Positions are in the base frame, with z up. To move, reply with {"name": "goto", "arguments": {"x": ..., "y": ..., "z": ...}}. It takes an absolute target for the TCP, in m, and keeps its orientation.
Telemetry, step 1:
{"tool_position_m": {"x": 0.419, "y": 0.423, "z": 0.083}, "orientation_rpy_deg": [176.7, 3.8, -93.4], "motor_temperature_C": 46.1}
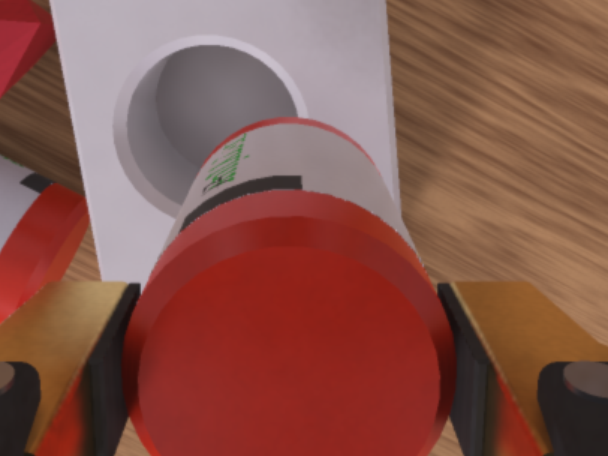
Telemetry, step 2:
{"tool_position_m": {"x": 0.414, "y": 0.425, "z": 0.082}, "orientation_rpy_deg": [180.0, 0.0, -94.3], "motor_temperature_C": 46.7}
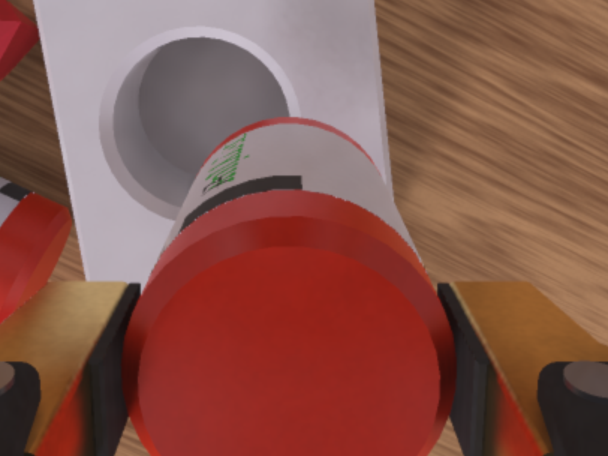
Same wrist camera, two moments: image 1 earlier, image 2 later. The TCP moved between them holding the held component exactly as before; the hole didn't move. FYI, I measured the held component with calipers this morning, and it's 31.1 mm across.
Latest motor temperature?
46.7 C
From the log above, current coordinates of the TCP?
{"x": 0.414, "y": 0.425, "z": 0.082}
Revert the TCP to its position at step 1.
{"name": "goto", "arguments": {"x": 0.419, "y": 0.423, "z": 0.083}}
